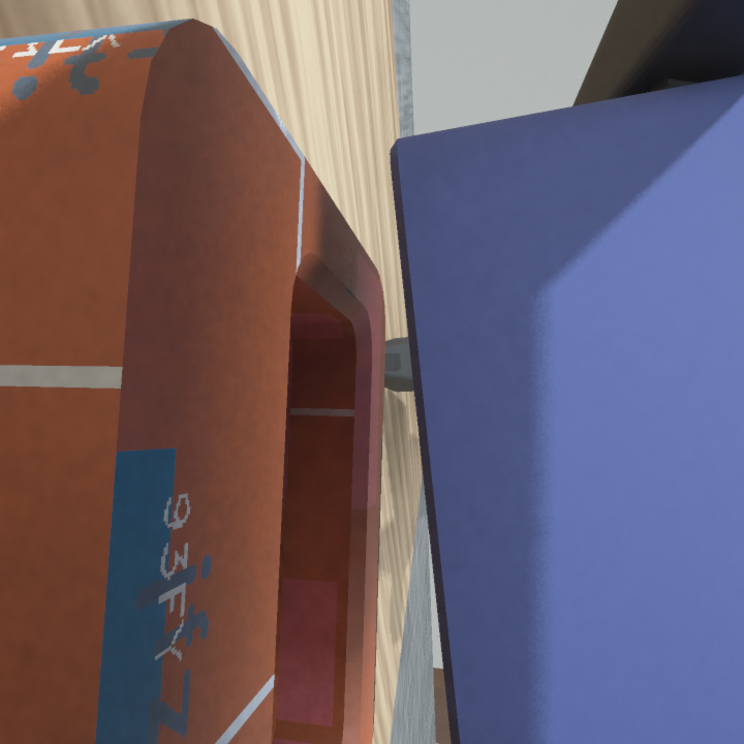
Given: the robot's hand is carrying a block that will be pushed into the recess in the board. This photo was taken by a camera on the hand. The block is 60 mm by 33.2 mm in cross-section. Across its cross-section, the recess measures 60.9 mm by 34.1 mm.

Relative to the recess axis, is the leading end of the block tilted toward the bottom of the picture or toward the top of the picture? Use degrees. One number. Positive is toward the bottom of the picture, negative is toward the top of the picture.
7
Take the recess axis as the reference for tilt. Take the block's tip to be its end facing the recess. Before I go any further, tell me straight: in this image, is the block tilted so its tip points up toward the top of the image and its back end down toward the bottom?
No
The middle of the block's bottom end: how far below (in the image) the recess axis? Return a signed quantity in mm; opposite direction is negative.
-14.3
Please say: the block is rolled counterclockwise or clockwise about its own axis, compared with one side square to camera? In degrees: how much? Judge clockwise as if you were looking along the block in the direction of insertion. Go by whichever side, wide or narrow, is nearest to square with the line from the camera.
Counterclockwise, 2°
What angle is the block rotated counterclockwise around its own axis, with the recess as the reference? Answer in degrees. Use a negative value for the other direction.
1
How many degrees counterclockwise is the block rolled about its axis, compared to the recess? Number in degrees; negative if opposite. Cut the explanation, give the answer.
1
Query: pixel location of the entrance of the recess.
(334, 563)
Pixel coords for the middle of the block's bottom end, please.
(433, 441)
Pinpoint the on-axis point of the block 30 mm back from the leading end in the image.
(714, 415)
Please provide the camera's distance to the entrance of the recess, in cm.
7.0 cm
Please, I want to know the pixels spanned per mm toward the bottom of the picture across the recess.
9.2
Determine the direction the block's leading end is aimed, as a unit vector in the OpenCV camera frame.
[-0.98, 0.11, 0.17]
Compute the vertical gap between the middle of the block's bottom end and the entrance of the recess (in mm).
10.9 mm
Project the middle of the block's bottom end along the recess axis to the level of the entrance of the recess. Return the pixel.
(341, 437)
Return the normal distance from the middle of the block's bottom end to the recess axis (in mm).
14.3 mm
